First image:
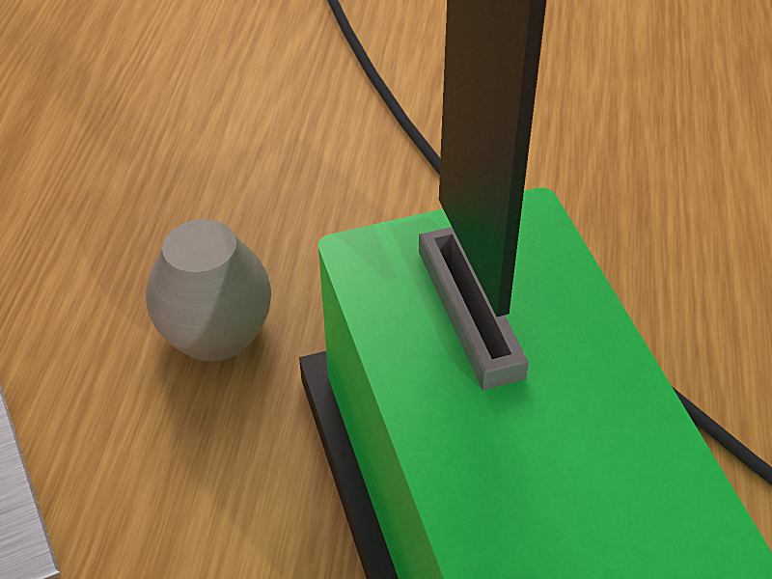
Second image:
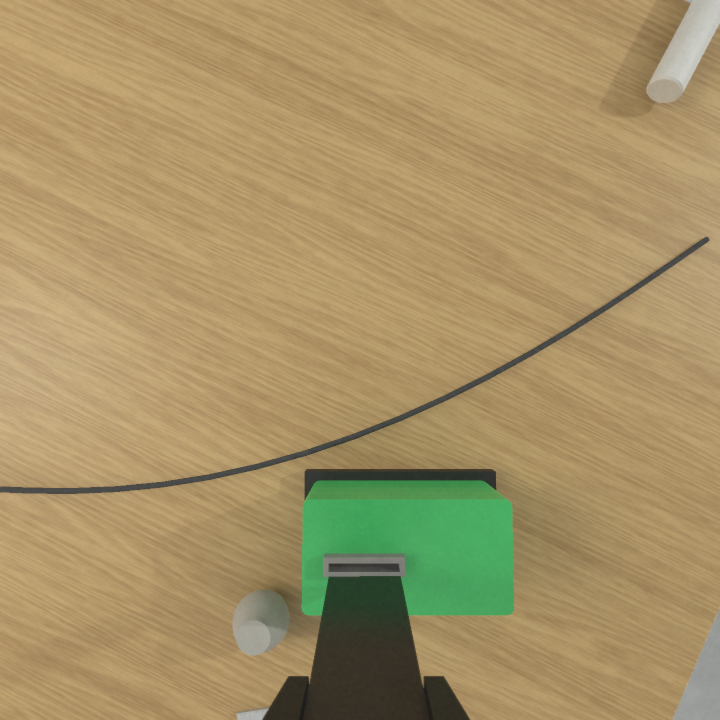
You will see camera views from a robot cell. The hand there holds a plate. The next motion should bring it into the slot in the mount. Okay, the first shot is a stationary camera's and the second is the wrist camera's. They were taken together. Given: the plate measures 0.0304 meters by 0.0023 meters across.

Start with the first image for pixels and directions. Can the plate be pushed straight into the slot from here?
Yes. It's lined up and straight, so guide it straight in.
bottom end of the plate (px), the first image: (472, 255)
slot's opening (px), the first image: (471, 293)
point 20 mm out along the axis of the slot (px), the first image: (476, 217)
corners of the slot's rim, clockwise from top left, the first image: (433, 238), (452, 233), (512, 354), (491, 359)
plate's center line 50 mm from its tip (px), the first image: (490, 20)
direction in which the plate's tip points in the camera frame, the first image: [0.01, 0.66, 0.75]
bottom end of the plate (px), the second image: (364, 578)
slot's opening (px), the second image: (364, 567)
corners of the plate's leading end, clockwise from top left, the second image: (328, 576), (400, 575), (400, 581), (328, 581)
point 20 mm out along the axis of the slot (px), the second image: (364, 587)
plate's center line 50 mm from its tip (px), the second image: (365, 645)
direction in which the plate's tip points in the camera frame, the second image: [-0.01, 0.06, 1.00]
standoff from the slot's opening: 11 mm
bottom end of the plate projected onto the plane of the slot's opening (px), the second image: (364, 568)
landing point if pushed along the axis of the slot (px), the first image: (469, 295)
